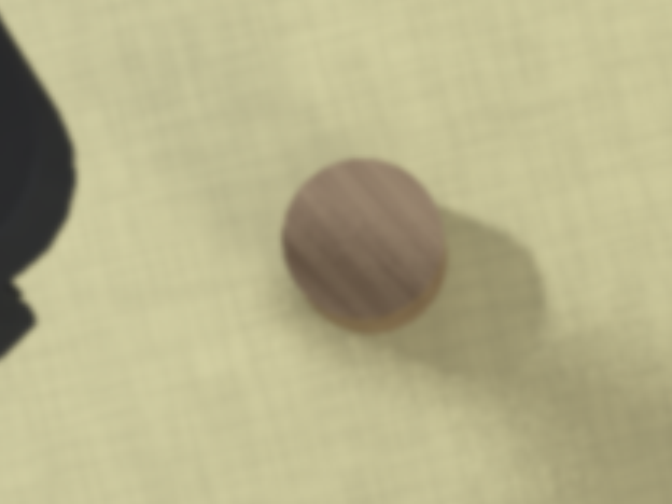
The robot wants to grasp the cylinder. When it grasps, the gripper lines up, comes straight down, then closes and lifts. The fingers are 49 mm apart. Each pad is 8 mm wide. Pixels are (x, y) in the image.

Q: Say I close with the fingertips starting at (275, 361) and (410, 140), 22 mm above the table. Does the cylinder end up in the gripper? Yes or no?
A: Yes
